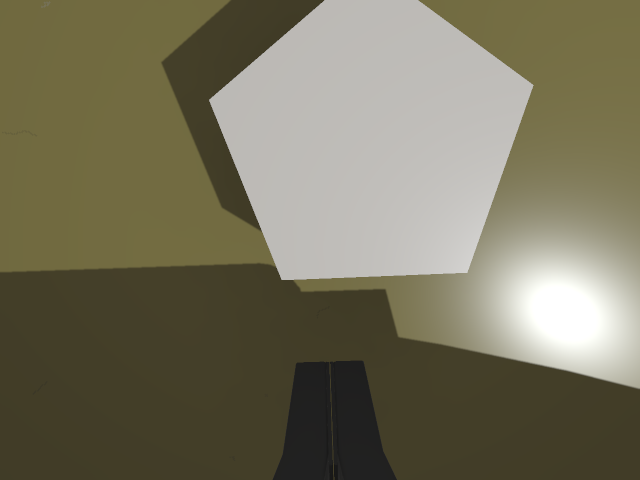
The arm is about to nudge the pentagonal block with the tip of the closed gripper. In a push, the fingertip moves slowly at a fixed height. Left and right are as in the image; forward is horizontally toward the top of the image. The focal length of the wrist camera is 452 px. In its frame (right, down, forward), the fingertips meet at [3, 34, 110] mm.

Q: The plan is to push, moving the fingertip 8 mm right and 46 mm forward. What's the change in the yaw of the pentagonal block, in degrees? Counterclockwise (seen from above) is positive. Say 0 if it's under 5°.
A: 0

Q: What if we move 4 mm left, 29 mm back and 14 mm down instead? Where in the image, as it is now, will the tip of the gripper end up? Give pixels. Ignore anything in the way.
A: [313, 451]

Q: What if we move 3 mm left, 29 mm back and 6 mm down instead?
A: [318, 470]
